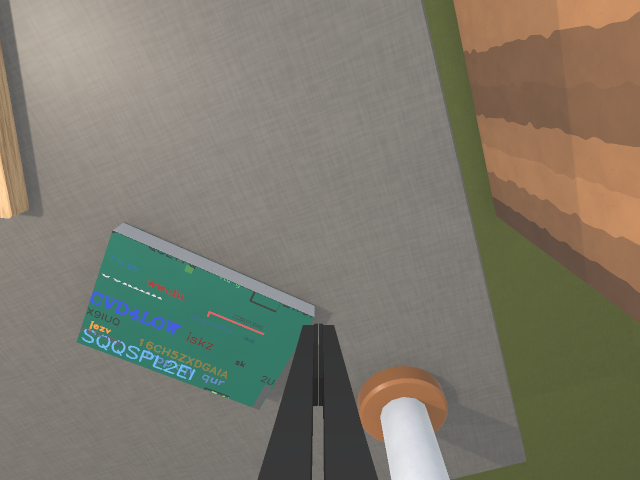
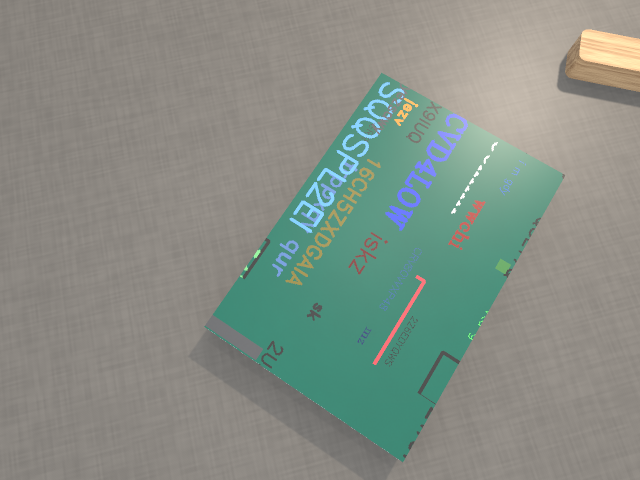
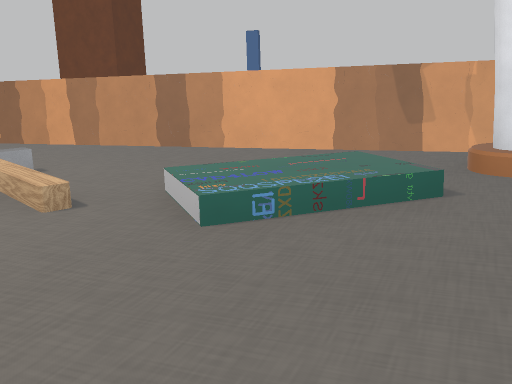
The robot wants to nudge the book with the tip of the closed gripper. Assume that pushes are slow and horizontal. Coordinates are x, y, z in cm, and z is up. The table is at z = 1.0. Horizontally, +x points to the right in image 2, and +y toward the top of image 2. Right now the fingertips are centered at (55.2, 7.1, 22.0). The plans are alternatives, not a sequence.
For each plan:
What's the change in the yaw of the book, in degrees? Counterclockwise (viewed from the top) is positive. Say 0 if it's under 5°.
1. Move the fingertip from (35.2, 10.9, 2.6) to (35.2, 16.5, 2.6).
-13
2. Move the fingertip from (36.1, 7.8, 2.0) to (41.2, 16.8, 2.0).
0
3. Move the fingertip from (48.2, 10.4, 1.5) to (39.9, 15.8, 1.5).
-30
